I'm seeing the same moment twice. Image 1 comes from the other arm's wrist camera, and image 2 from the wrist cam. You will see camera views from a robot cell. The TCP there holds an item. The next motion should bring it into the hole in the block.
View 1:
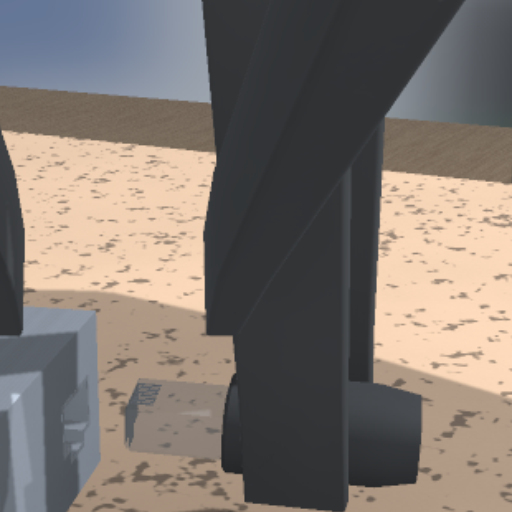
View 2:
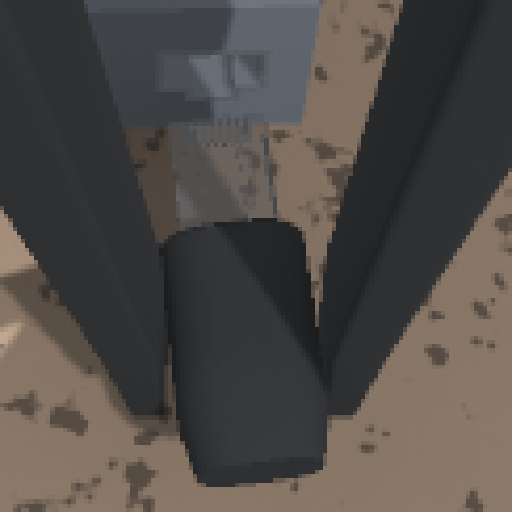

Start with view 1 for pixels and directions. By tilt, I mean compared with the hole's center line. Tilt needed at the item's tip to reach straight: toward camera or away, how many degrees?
Away, 4°
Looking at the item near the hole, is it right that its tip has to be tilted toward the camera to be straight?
No
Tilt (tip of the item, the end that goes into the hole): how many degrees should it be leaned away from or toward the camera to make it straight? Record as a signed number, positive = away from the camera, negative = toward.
4°
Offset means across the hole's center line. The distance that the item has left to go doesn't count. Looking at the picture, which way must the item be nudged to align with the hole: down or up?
Down
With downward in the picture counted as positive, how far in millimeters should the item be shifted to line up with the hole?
+1.4 mm
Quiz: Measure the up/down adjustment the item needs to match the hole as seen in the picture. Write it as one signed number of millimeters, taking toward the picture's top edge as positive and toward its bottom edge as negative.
-1.4 mm
